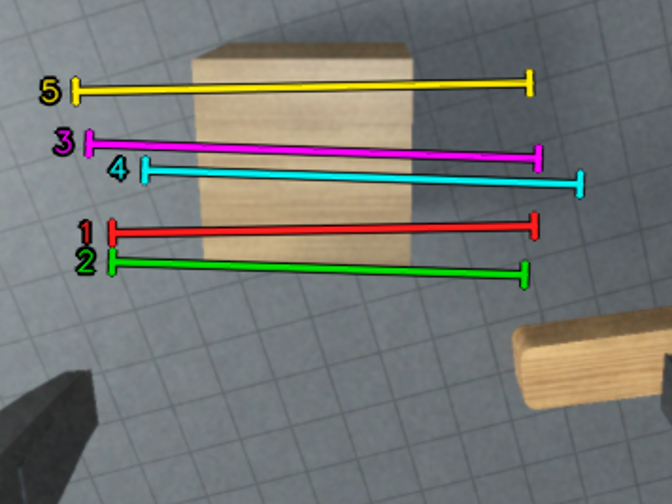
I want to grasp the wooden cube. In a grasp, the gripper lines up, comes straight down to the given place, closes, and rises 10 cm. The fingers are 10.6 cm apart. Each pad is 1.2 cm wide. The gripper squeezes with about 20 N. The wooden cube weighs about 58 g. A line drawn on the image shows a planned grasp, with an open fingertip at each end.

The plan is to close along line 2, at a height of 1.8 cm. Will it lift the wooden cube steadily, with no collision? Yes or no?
No
